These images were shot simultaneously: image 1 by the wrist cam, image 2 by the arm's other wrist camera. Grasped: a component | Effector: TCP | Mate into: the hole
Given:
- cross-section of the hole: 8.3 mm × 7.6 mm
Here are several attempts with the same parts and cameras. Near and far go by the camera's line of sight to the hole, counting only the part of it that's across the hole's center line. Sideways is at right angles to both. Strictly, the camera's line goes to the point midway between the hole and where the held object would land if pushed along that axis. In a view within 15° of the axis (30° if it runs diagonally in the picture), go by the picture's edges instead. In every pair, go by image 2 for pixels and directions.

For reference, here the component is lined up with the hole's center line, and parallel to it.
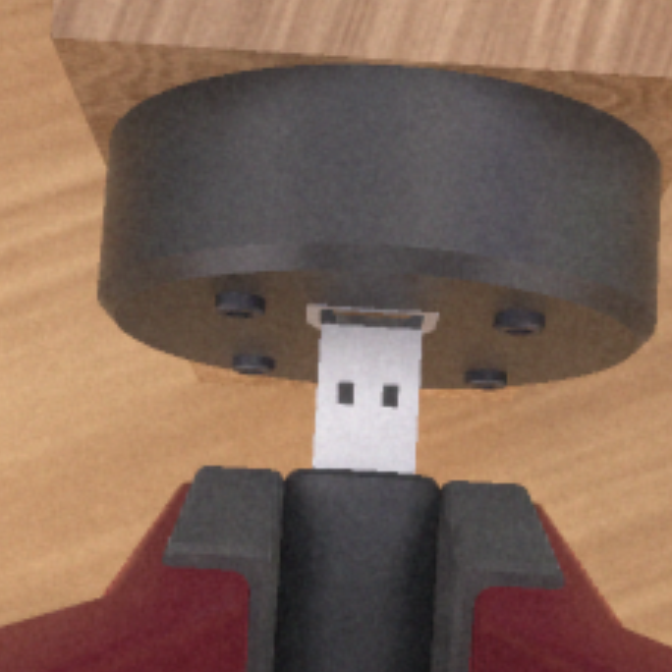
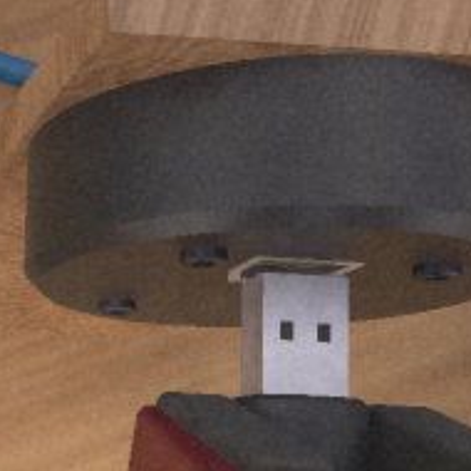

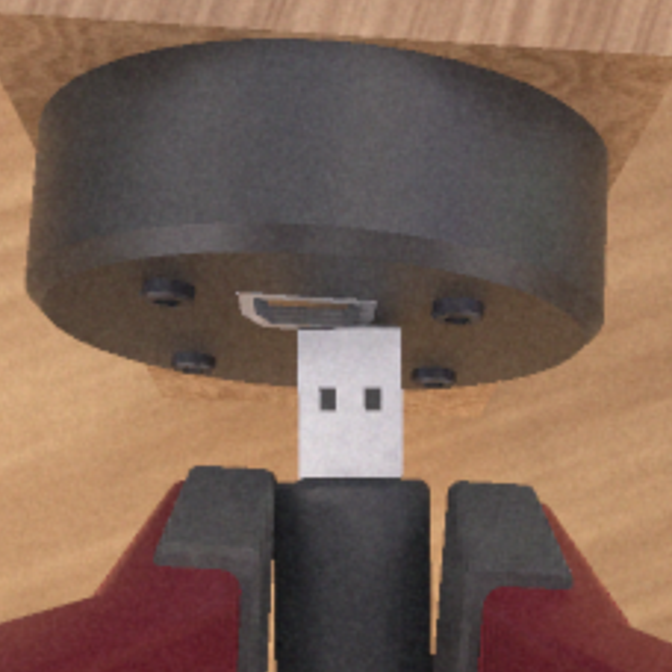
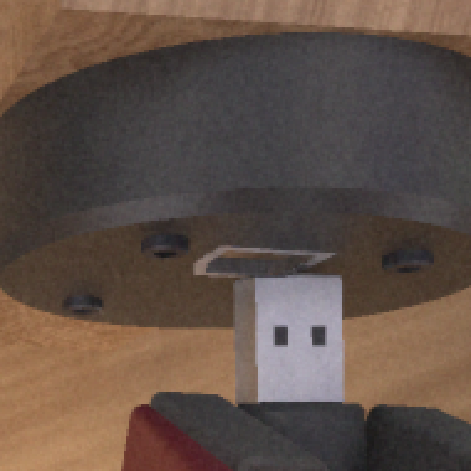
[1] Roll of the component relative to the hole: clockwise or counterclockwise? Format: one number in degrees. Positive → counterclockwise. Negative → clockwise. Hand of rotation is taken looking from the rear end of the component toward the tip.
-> 0
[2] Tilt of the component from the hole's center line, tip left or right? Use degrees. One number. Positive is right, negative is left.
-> -1
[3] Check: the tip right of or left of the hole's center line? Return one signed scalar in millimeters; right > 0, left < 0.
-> 2.2
